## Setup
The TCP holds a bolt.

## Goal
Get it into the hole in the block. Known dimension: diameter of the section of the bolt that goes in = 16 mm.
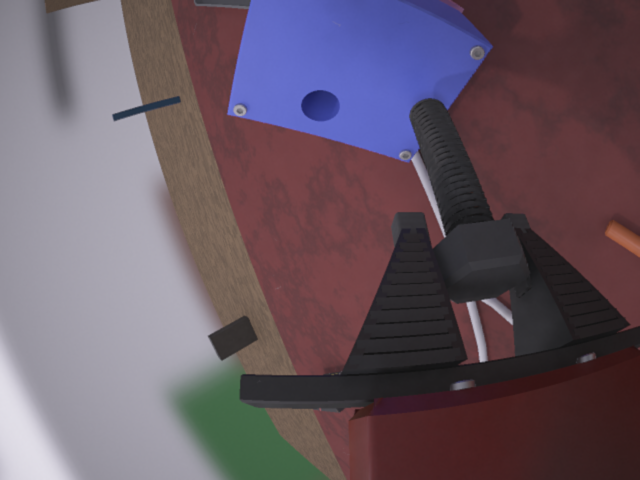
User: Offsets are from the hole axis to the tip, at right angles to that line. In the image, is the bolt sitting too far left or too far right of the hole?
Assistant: Right

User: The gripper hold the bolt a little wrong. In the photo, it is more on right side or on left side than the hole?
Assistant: Right side

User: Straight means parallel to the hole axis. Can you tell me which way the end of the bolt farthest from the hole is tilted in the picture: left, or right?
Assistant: Right
